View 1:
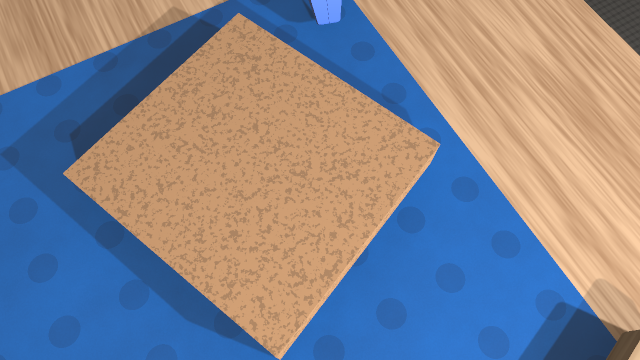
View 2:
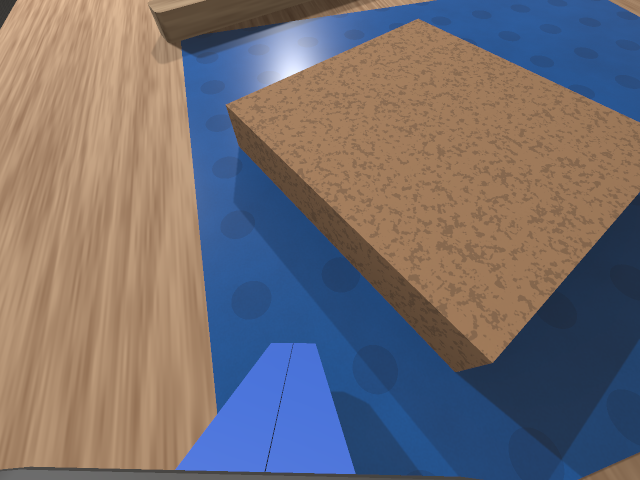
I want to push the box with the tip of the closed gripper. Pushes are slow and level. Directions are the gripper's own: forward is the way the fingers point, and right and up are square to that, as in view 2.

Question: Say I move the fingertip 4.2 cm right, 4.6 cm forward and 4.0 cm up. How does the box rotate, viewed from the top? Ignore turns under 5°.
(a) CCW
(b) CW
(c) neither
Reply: c
